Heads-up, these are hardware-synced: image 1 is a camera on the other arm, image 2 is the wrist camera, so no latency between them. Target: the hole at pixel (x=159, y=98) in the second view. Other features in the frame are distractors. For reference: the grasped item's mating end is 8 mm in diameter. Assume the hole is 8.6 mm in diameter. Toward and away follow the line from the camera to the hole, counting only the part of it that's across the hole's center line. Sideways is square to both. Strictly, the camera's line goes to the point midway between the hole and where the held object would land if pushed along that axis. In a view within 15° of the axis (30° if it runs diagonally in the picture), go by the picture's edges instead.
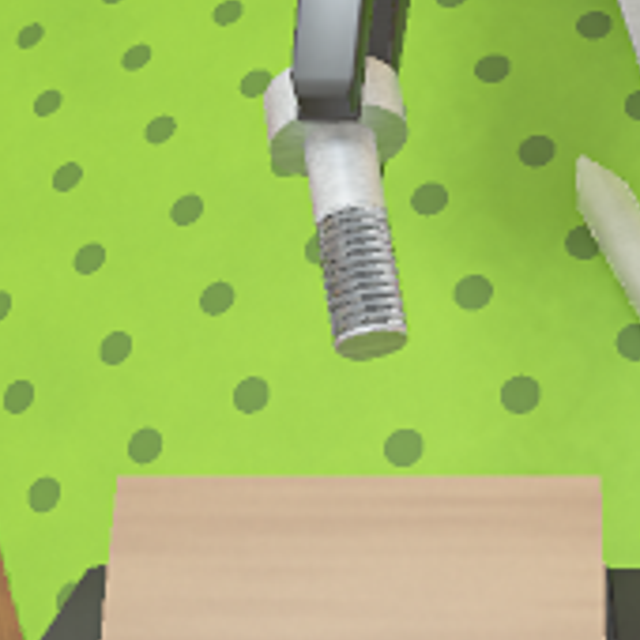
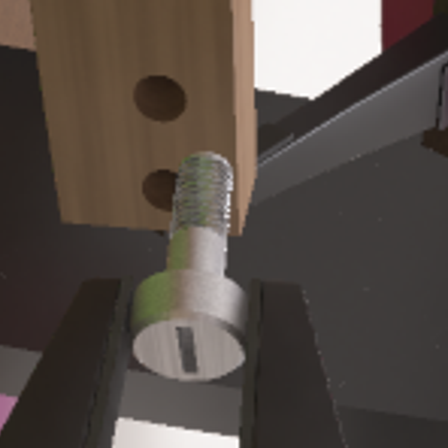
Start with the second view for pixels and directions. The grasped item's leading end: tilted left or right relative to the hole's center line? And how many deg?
9° left
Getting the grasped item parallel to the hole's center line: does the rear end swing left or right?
Left
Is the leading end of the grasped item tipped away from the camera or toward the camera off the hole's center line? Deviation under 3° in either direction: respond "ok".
Toward
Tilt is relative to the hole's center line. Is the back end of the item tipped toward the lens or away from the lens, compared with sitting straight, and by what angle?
Away from the lens, 8°
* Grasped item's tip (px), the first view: [372, 345]
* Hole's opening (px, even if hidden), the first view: [396, 518]
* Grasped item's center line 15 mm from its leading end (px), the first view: [350, 215]
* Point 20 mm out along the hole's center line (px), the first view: [402, 345]
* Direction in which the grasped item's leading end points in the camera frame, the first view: [0.19, 0.94, -0.29]
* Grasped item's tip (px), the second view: [205, 170]
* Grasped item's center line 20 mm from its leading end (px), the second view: [194, 279]
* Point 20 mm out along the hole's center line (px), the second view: [129, 173]
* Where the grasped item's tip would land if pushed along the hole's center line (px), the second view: [222, 114]
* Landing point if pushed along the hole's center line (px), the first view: [365, 483]
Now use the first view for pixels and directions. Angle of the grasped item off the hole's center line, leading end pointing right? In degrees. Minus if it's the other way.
11
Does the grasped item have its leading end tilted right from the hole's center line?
Yes
